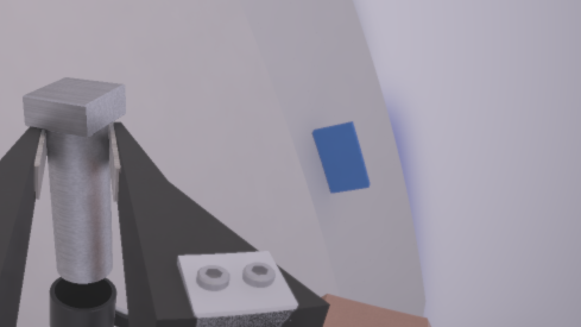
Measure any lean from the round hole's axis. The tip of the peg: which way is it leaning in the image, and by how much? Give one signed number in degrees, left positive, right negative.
-4.3°
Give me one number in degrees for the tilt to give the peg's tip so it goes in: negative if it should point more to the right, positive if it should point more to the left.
+4.3°
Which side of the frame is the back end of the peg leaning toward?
Left
